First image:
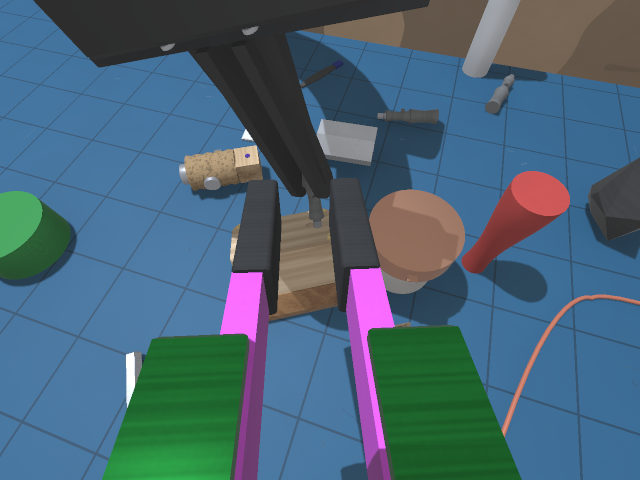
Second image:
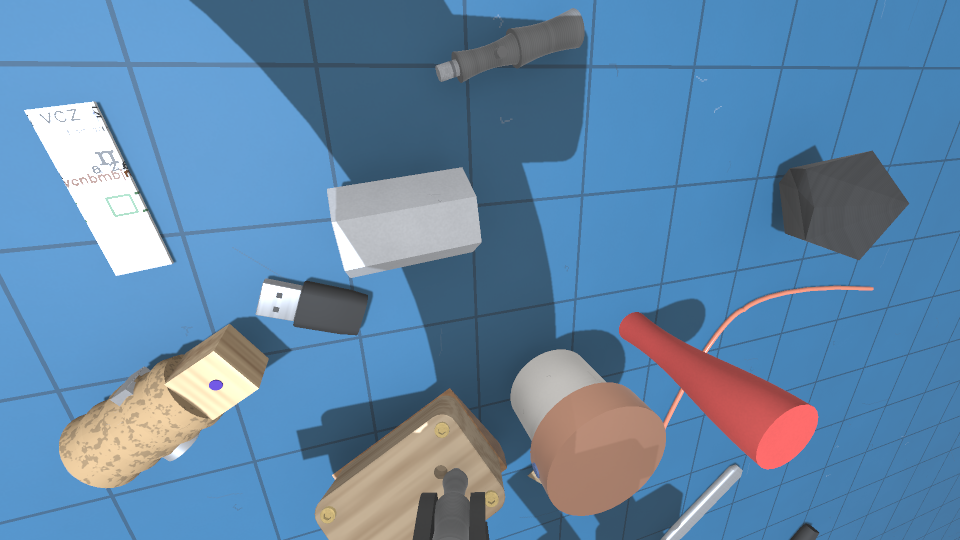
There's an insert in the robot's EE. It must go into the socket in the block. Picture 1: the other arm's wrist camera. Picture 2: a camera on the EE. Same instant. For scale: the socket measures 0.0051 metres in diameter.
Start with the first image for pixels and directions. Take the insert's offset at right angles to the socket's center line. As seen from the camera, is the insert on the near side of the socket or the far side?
near
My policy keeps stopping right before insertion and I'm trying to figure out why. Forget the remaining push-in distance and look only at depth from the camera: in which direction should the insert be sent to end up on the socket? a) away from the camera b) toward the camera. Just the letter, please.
a
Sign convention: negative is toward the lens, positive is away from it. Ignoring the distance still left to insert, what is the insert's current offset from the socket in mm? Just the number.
-3.5
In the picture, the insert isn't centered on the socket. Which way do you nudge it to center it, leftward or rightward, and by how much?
Leftward, 4.4 mm
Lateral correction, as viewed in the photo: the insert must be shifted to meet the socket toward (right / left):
Left
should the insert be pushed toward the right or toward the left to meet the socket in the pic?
toward the left
